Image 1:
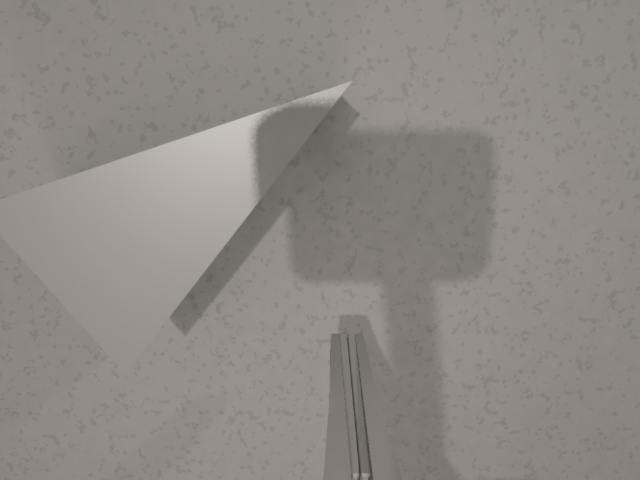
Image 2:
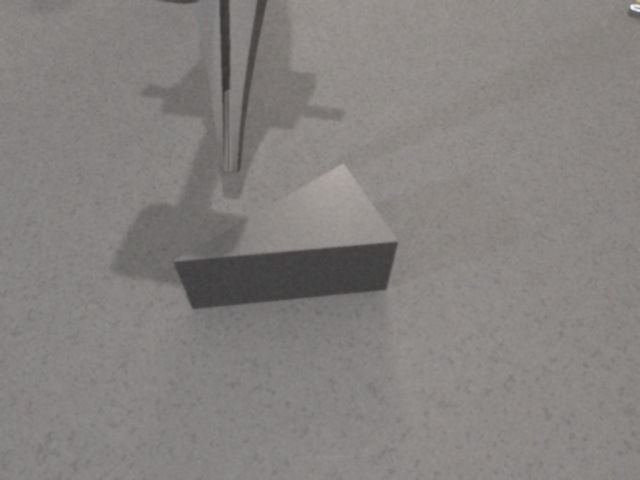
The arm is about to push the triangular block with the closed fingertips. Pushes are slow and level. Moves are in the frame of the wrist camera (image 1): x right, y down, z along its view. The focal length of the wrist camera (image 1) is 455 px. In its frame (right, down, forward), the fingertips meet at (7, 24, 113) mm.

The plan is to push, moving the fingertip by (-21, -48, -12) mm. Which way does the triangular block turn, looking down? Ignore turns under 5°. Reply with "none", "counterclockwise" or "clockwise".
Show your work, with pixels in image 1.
The push goes from (346, 338) to (253, 136).
In image 1, it goes mostly up.
The center of mass is at (170, 213). Projected to the push's height, it's at (164, 217).
The push's line passes right of the center of mass.
Pushing up, right of the center of mass, turns it counterclockwise.
Answer: counterclockwise
